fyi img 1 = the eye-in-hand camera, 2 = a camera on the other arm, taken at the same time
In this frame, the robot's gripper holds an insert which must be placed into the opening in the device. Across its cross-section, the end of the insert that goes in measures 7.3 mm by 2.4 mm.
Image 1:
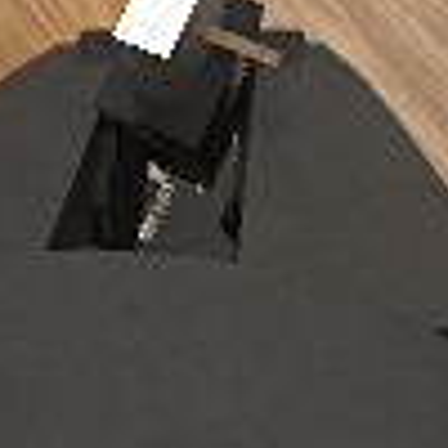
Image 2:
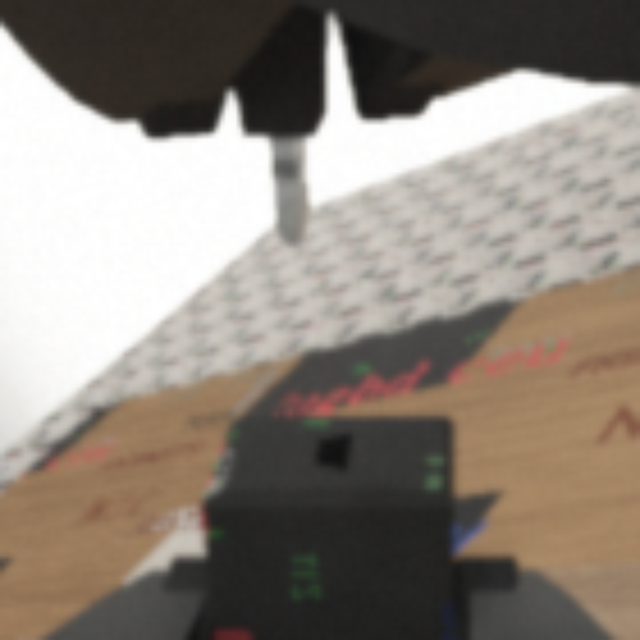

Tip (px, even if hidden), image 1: [207, 170]
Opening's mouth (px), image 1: [236, 212]
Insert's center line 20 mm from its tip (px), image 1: [194, 116]
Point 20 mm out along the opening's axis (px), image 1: [228, 170]
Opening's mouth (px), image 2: [333, 451]
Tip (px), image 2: [293, 239]
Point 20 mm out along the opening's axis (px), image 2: [320, 242]
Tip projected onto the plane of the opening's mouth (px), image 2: [309, 456]
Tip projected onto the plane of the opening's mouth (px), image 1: [218, 213]
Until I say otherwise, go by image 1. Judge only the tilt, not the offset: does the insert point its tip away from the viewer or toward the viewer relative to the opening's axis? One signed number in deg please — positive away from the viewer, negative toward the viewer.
0
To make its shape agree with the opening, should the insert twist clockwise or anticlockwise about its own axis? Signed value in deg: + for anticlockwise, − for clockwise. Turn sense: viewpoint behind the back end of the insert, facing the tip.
1
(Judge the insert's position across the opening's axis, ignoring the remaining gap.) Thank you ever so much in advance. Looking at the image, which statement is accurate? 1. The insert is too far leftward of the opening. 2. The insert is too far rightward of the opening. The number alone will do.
1
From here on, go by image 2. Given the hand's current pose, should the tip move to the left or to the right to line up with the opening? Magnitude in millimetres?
2.3 mm right
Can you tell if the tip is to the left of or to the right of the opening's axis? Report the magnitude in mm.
2.3 mm left
